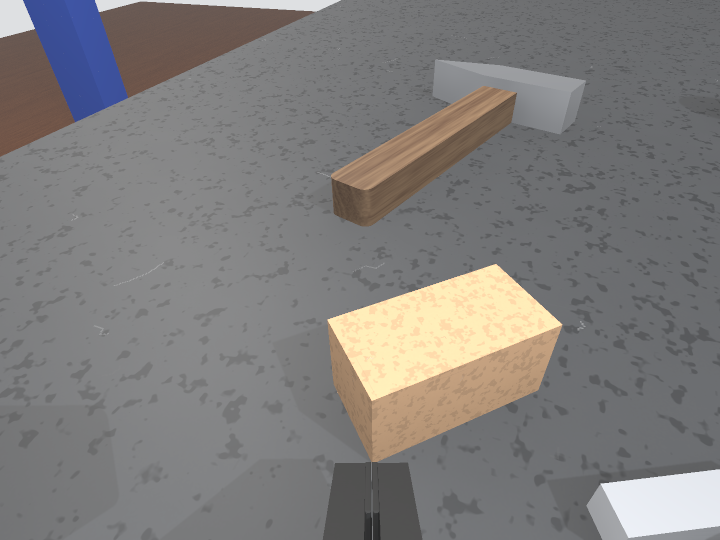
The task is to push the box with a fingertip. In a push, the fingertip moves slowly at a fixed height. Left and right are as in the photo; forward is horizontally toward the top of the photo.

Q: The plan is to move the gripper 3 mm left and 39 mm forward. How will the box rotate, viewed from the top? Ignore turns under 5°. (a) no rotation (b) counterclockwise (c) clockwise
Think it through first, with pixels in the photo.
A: The push goes from (372, 507) to (359, 367).
In the photo, it goes mostly up.
The center of mass is at (438, 356). Projected to the push's height, it's at (441, 338).
The push's line passes left of the center of mass.
Pushing up, left of the center of mass, turns it clockwise.
Answer: c
